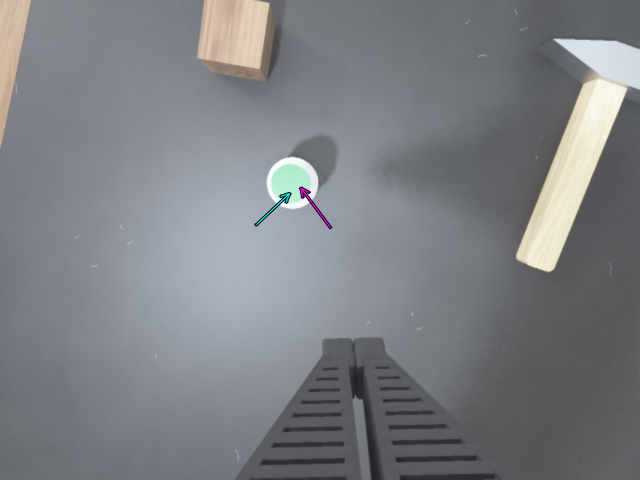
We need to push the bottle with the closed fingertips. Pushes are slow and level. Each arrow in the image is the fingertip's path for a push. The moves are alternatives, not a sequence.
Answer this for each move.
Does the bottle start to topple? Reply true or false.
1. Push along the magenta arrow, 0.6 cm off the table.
false
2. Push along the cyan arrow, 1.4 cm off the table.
false
